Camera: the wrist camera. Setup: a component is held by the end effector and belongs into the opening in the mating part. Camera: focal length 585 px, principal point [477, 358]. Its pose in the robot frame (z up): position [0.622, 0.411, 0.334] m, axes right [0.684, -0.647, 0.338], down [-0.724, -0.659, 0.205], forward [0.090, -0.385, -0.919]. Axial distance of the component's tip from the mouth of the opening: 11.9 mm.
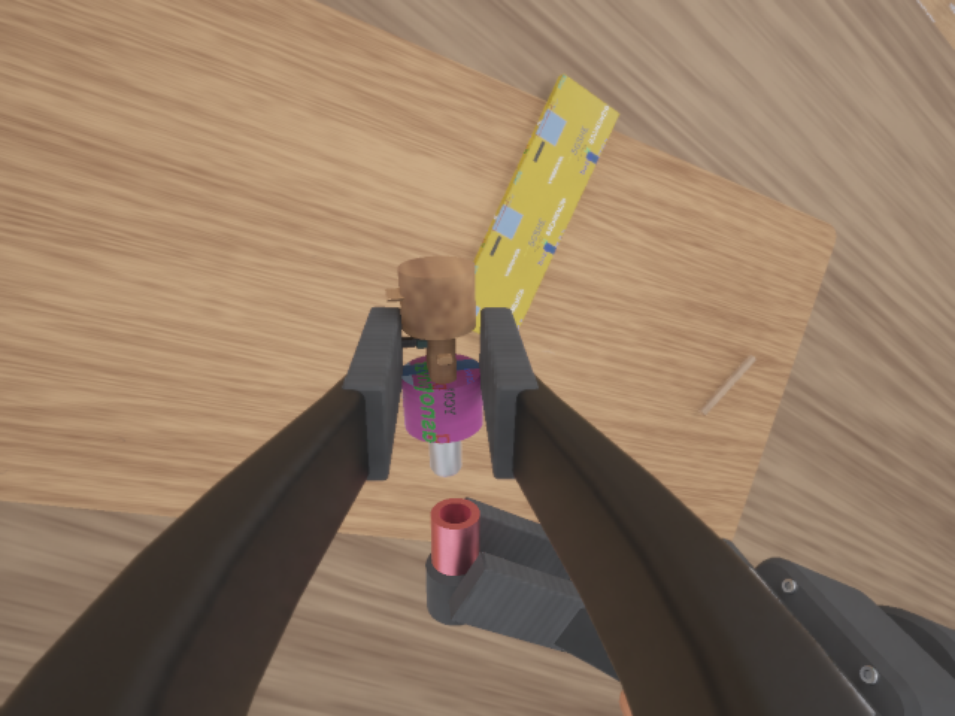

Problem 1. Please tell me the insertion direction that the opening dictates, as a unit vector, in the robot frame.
[-0.64, -0.75, -0.18]
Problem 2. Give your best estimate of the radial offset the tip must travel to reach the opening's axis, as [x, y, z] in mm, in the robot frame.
[1.1, -1.3, 1.3]
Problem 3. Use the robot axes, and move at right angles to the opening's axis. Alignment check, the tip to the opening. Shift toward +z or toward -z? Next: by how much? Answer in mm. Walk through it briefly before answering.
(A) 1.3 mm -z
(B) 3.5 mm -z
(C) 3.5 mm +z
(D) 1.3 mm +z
Move to the right ≈ 2.0 mm, along [0.69, -0.66, 0.29]
Move away from the viewer ≈ -0.8 mm, along [0.34, -0.06, -0.94]
z: 2.0 × 0.29 + -0.8 × -0.94 = 1.3 mm
Answer: D
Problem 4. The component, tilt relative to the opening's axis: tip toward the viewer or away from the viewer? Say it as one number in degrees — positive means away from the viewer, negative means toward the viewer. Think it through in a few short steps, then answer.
If it were straight, the component would be seen about 56° from end-on
It's seen about 54° from end-on
Its back end leans 56 - 54 = 2° toward the viewer, so its tip points away from the viewer
Answer: 2
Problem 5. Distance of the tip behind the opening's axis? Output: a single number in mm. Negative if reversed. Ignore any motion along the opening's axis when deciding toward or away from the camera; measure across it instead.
0.8
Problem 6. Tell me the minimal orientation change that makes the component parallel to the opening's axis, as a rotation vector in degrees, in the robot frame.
[-1, 1, -2]
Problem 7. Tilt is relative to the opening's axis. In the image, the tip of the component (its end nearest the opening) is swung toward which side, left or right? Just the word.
right
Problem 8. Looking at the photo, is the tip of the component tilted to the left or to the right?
To the right.
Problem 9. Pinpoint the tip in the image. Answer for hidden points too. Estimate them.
[446, 468]
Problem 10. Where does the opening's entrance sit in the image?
[455, 513]
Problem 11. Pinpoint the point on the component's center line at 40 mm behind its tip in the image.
[438, 303]
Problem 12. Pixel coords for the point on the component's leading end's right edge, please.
[459, 468]
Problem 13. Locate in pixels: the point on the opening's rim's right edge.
[471, 512]
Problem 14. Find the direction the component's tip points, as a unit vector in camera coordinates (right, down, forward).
[0.02, 0.90, 0.43]
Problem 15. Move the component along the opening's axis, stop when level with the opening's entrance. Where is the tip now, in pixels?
[446, 511]
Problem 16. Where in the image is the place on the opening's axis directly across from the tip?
[455, 470]
